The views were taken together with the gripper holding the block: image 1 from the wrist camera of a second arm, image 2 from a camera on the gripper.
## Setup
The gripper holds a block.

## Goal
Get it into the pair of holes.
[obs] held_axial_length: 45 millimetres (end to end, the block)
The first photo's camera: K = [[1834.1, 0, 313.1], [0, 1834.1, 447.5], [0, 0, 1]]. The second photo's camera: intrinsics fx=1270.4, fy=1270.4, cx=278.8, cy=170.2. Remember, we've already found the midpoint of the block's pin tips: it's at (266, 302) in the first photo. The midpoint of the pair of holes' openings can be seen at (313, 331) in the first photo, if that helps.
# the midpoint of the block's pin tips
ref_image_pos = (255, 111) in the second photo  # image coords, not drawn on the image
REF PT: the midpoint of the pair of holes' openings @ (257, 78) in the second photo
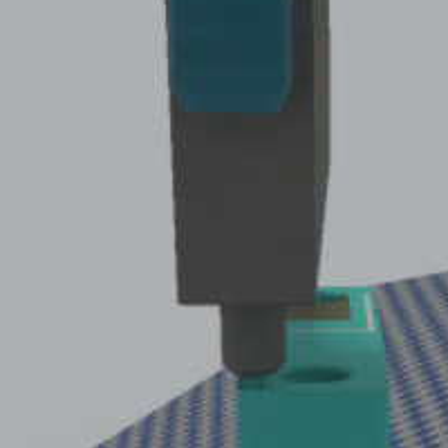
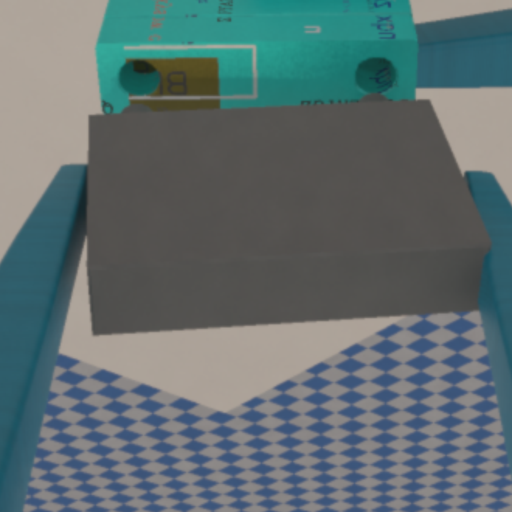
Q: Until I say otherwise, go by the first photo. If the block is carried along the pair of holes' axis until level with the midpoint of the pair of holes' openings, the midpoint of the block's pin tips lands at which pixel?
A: (266, 331)
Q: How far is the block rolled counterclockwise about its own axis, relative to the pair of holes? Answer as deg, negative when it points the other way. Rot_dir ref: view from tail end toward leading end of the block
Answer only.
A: -2
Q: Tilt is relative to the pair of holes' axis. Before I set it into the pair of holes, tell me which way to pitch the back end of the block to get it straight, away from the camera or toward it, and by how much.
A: Away from the camera by 7°
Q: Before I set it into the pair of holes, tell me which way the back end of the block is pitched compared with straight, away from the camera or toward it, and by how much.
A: Toward the camera by 7°
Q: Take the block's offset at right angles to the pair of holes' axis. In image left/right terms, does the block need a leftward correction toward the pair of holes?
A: No
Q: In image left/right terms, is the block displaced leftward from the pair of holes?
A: Yes
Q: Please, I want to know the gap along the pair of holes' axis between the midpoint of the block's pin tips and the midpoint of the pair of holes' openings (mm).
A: 2.7
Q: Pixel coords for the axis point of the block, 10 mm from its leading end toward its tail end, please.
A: (264, 200)
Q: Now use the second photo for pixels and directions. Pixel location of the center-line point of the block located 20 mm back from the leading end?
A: (270, 182)
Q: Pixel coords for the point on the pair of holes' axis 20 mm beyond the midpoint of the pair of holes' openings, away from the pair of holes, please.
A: (254, 145)
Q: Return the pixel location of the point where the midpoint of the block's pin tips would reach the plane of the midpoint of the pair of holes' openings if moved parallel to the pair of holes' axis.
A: (256, 103)
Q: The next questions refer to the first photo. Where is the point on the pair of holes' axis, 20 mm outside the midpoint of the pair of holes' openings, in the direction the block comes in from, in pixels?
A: (313, 119)
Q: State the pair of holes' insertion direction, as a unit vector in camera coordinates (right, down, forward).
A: [0.00, 0.97, 0.26]
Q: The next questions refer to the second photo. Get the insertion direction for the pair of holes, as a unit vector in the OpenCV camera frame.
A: [0.01, -0.54, 0.84]
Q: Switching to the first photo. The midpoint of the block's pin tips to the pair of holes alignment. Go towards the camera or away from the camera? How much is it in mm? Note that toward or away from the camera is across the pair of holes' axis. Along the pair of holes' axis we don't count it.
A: 0.3 mm towards
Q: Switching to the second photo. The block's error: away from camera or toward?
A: Away from the camera.
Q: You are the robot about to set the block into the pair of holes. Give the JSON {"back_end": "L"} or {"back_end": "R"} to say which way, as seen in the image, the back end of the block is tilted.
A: {"back_end": "R"}
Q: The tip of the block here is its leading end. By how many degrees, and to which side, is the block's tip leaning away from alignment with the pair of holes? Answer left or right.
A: 7 degrees, left
